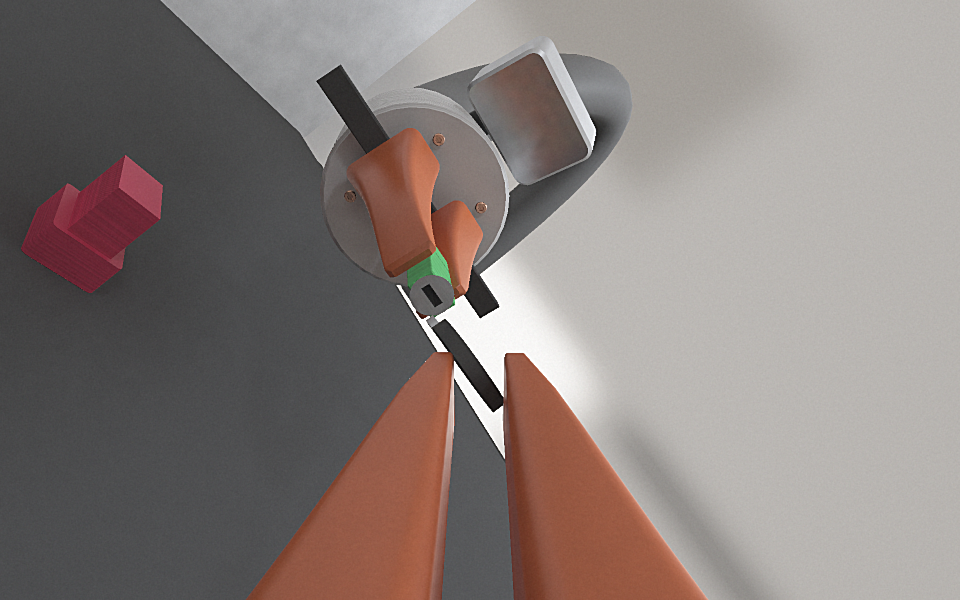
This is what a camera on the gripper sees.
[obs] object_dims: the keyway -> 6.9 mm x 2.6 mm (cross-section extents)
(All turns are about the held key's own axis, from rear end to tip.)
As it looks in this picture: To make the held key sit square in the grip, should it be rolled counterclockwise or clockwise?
Clockwise
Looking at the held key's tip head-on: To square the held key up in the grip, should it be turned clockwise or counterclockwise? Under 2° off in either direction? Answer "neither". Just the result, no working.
Counterclockwise
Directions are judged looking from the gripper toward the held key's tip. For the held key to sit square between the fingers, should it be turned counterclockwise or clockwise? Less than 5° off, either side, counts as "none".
Clockwise
